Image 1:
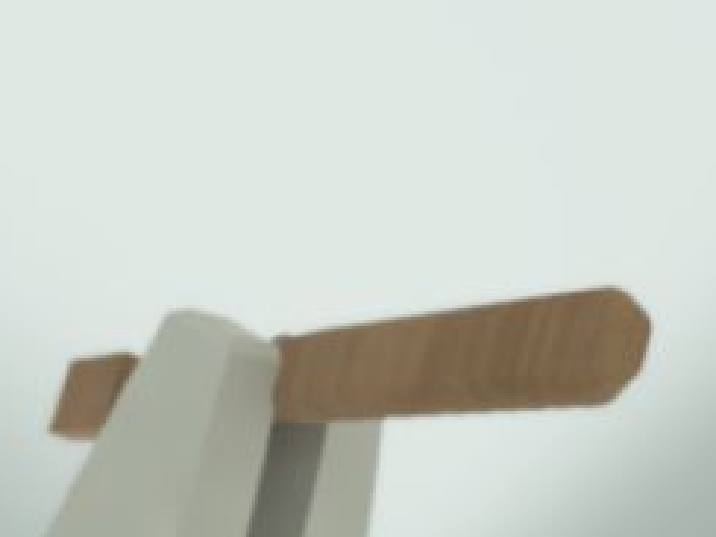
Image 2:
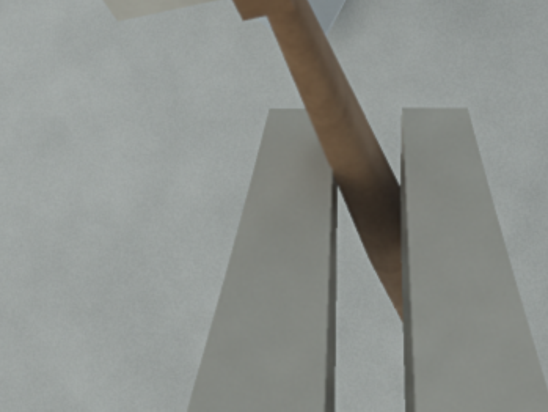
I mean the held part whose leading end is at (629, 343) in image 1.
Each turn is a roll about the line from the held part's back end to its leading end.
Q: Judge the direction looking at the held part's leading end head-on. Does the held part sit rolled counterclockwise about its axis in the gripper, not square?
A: No
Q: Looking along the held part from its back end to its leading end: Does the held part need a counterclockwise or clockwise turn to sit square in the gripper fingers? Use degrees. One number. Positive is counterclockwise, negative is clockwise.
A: -8
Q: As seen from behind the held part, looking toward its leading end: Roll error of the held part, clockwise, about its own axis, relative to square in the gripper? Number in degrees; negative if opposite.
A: -8
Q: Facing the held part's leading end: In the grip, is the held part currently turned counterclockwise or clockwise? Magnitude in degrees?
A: 8° clockwise
